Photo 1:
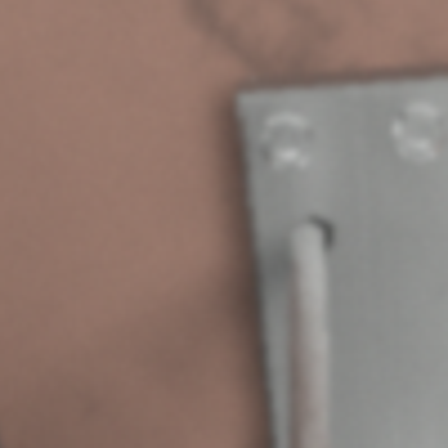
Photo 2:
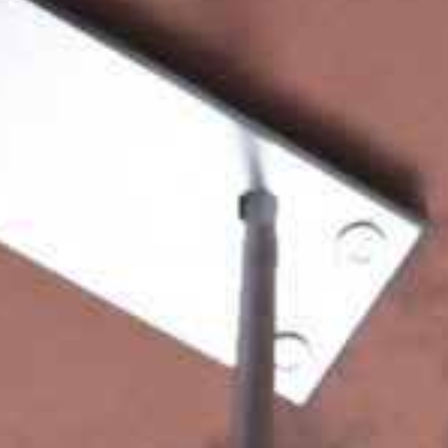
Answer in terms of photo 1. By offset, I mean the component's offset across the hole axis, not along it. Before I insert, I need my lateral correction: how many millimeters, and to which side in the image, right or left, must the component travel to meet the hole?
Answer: 0.9 mm, right

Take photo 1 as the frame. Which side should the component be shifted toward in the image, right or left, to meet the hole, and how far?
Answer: Right, 0.9 mm

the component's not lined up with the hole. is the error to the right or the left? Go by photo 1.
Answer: to the left
